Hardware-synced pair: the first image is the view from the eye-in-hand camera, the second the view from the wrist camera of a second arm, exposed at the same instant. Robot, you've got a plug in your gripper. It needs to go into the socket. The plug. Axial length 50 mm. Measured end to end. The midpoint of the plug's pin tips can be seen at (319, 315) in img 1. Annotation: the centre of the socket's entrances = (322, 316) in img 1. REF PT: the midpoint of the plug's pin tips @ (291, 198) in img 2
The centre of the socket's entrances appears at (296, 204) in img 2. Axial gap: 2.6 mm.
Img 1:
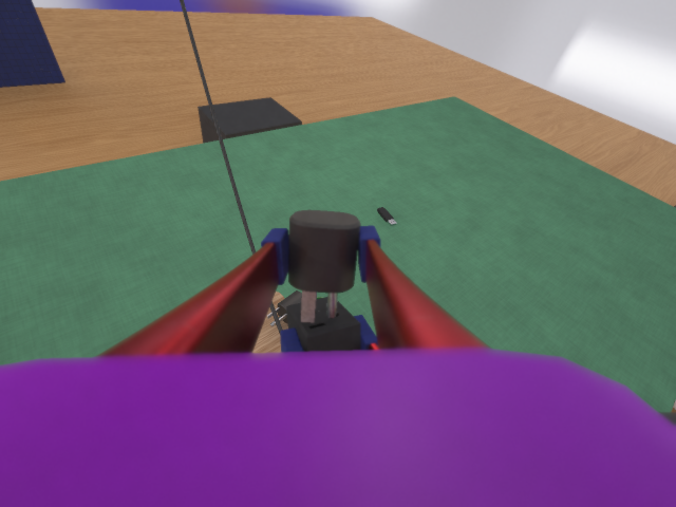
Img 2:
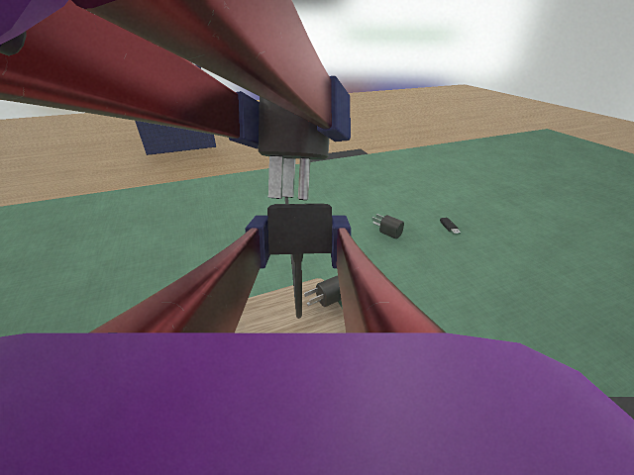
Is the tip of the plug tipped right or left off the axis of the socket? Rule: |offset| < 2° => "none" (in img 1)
Left

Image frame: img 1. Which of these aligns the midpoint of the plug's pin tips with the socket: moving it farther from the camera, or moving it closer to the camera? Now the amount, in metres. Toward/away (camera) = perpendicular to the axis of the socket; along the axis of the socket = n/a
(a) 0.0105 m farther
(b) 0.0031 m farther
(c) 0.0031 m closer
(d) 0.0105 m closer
b

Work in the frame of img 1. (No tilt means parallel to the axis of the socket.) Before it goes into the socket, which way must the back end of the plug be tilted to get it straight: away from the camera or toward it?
The back end must be tilted 3° away from the camera.

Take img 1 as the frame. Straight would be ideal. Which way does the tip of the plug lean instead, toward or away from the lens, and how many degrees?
Away from the lens, 3°

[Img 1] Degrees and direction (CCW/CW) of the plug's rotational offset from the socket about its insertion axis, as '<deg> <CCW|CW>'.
25 CW

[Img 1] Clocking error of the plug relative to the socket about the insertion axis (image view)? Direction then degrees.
CW 25 deg
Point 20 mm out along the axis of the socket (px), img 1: (320, 280)
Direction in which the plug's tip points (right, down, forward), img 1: [-0.08, 0.93, 0.37]
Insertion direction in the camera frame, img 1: [0.02, 0.94, 0.33]
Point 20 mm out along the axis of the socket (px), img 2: (295, 161)
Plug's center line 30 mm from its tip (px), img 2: (294, 131)
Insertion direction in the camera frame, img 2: [0.01, 0.99, 0.13]
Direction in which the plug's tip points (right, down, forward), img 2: [-0.06, 0.98, 0.20]
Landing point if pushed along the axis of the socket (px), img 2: (291, 204)
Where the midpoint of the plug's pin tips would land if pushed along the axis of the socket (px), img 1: (319, 320)

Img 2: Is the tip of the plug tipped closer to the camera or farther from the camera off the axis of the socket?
Farther

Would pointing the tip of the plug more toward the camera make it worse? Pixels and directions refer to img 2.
No
